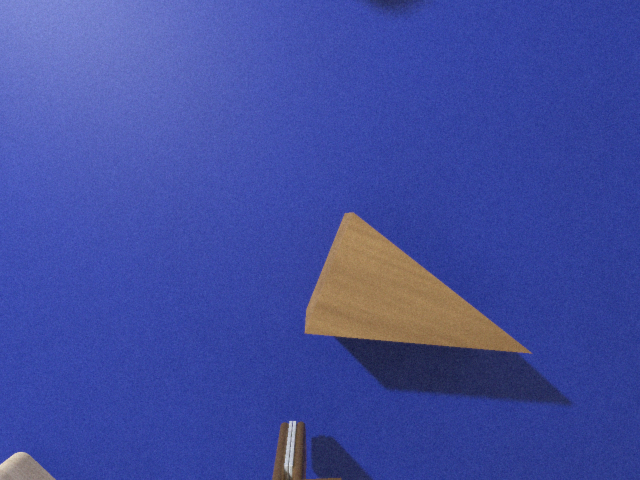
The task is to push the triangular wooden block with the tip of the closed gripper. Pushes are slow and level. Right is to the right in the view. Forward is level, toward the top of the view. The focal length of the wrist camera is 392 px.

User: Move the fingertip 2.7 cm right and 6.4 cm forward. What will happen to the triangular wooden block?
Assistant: It slides, and turns clockwise by about 35° (seen from above).

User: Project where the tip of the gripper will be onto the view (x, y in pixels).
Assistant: (366, 272)

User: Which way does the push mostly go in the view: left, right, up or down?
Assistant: up

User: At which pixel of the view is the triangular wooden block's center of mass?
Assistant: (387, 290)

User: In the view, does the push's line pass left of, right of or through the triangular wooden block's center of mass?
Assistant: Left of it
